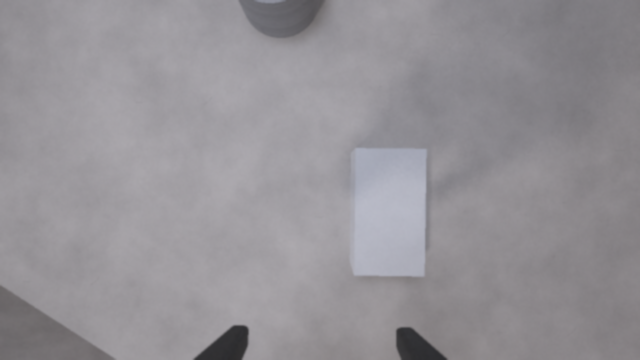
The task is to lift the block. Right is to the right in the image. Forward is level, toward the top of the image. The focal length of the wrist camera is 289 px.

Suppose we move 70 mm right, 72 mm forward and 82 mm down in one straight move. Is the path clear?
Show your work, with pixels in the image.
Path of the gripper's tip: [322, 337] to [423, 169]
Height above the table: 141 mm to 59 mm
Nothing is in the way.
Answer: Yes

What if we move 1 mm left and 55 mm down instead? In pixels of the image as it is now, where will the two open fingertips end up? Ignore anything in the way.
[269, 286] and [371, 287]

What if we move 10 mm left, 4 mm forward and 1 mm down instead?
[224, 324] and [369, 326]

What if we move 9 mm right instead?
[270, 336] and [417, 338]

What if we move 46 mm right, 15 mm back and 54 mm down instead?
[347, 311] and [449, 312]
